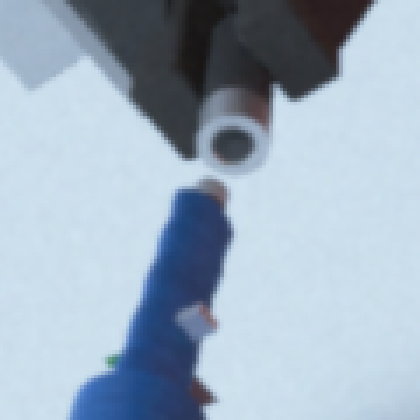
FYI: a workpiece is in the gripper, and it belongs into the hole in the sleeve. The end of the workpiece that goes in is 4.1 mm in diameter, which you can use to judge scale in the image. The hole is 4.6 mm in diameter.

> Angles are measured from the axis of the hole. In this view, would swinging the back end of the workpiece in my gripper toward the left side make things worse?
Yes

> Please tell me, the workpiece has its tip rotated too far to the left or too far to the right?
Too far to the right.

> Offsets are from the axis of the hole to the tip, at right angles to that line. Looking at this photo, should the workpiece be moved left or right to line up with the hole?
It should be moved right.

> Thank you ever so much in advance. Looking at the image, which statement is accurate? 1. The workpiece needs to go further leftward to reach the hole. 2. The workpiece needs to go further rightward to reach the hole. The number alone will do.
2

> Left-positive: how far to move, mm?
-1.8 mm
